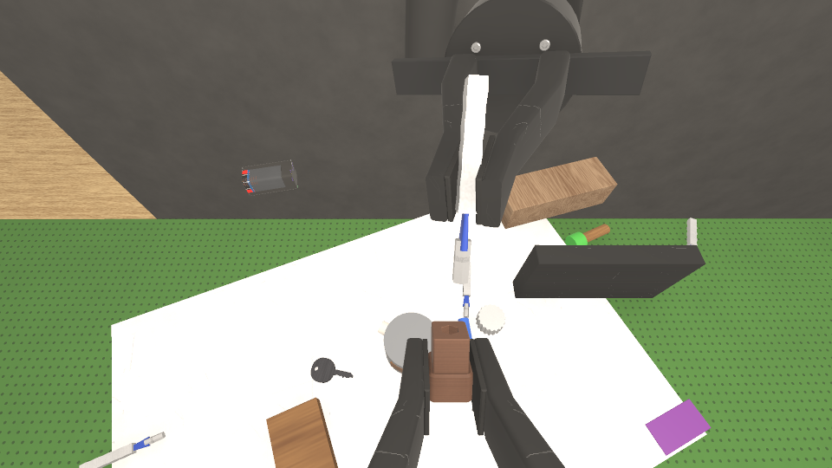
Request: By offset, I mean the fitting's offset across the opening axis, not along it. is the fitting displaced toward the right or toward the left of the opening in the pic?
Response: toward the right
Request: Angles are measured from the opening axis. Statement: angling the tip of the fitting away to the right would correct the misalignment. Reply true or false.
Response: true
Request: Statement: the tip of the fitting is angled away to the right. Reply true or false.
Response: false
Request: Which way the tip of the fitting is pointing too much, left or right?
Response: It points too much to the left.
